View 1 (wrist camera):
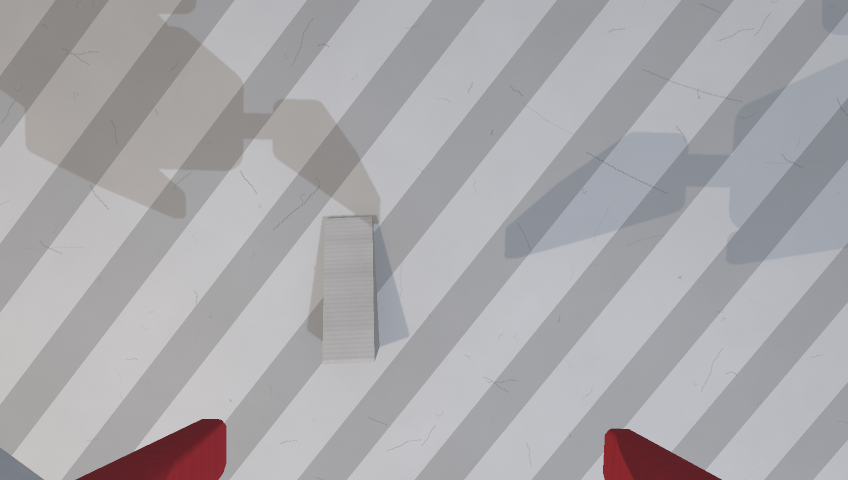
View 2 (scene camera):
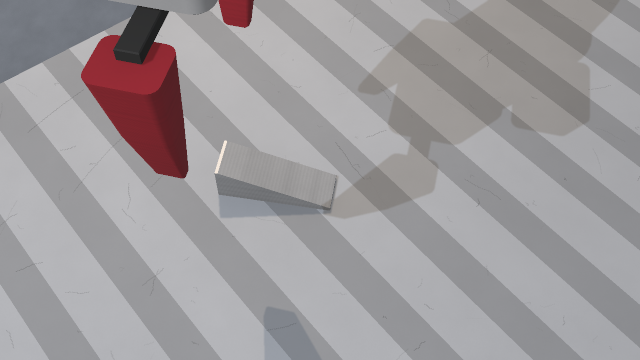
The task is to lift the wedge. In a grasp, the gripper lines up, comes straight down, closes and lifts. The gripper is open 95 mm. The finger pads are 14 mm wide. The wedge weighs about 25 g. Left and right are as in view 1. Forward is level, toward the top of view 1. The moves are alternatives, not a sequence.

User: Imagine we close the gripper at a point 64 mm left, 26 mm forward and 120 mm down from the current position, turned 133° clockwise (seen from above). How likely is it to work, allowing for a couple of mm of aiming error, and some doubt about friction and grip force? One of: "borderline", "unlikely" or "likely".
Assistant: unlikely

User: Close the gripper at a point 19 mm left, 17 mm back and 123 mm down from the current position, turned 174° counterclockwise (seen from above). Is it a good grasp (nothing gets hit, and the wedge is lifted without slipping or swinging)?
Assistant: No

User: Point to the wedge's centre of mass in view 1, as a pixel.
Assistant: (351, 303)

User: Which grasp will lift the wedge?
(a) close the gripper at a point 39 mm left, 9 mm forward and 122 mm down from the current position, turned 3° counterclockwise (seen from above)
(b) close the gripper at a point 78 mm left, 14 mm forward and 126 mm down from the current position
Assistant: (a)

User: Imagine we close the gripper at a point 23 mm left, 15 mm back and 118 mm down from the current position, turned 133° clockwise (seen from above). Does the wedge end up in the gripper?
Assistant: No.

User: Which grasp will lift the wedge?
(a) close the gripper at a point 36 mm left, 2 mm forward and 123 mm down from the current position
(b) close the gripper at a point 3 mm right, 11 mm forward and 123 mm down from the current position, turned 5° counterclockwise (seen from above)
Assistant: (a)

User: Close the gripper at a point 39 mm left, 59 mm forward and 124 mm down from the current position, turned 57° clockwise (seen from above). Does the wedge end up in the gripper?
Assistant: No

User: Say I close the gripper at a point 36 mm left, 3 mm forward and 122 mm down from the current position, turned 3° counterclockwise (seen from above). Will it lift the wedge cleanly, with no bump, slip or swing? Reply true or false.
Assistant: true

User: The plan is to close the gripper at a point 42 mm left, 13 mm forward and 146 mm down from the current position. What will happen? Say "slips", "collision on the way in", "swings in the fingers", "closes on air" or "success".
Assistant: collision on the way in
